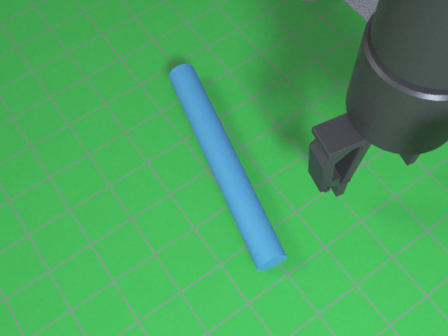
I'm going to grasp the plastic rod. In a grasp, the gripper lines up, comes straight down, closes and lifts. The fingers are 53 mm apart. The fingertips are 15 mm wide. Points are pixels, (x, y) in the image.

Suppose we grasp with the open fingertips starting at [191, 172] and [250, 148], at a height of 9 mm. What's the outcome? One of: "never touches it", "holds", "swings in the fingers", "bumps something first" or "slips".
holds
